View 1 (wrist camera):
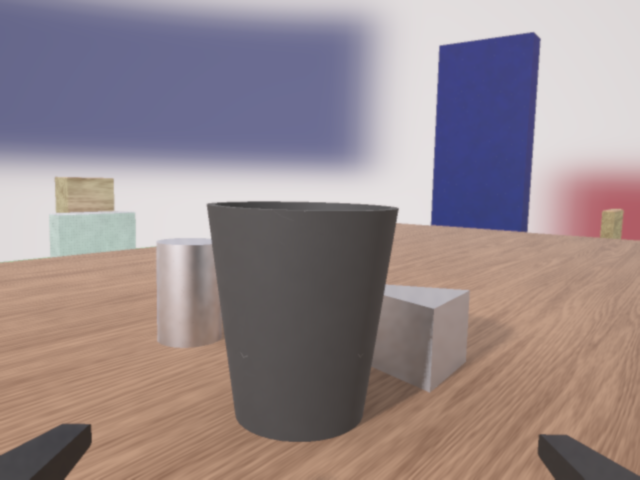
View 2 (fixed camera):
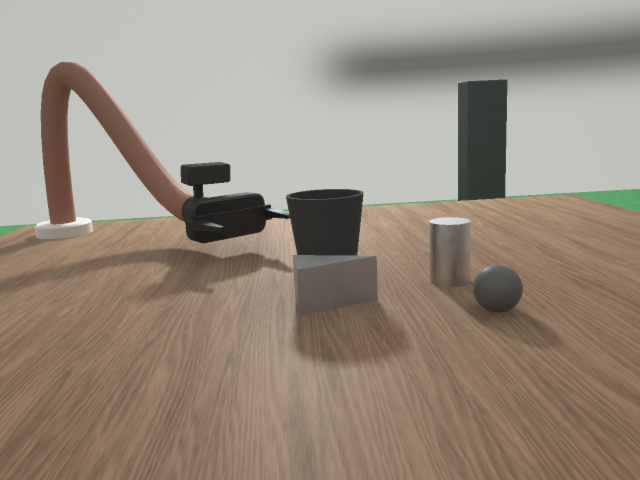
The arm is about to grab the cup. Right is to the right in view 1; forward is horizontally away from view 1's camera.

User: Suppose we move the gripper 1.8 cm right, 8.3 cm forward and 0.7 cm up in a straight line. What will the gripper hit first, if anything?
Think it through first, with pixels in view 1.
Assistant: Path of the gripper's tip: (314, 438) to (366, 311)
Height above the table: 5.0 cm to 5.7 cm
Nothing is in the way.
Answer: Nothing
